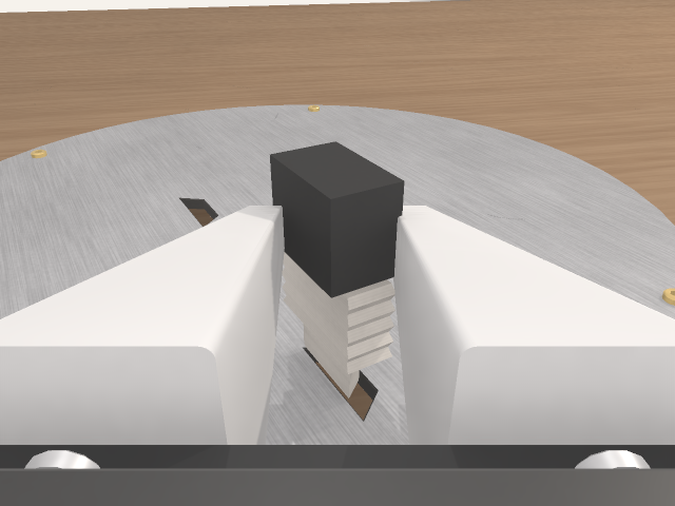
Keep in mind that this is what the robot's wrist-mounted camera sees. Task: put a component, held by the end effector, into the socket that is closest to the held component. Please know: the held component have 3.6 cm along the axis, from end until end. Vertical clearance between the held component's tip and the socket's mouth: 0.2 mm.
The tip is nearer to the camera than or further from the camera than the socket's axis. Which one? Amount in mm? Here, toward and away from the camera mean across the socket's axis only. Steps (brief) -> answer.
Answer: Tip at (334, 367), socket at (345, 375)
Gap along the axis ≈ 0.2 mm
Pushed straight in, it lands at (334, 368)
Its miss has a component of 7.0 px further from the camera
Scale that way ≈ 4.13 px/mm
Offset = 7.0 / 4.13 = 1.7 mm
Answer: 1.7 mm further
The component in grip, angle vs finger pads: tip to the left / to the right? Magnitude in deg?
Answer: 0°
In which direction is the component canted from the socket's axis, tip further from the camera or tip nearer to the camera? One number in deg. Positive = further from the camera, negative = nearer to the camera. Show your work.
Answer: If it were straight, the component would be seen about 48° from end-on
It's seen about 48° from end-on
Its upper end leans 48 - 48 = 0°
Answer: 0
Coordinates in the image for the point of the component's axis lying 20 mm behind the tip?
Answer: (333, 265)
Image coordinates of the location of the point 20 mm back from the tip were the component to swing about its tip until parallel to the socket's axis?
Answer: (333, 265)
